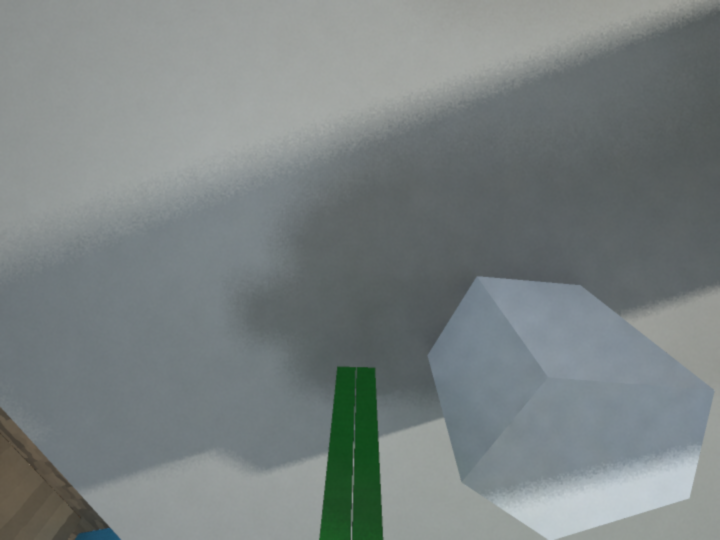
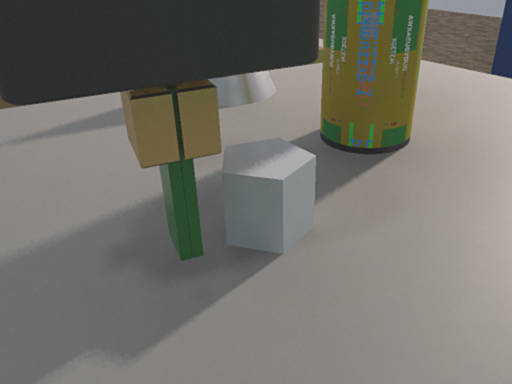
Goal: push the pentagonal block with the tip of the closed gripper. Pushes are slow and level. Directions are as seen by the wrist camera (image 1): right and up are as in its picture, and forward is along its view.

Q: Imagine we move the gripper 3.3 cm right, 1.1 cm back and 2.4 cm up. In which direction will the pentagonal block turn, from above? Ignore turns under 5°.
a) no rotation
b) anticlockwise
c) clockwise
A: c

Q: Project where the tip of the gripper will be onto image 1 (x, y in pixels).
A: [480, 322]

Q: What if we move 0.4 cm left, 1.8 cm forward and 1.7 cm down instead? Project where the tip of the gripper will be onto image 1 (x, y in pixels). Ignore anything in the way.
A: [344, 429]
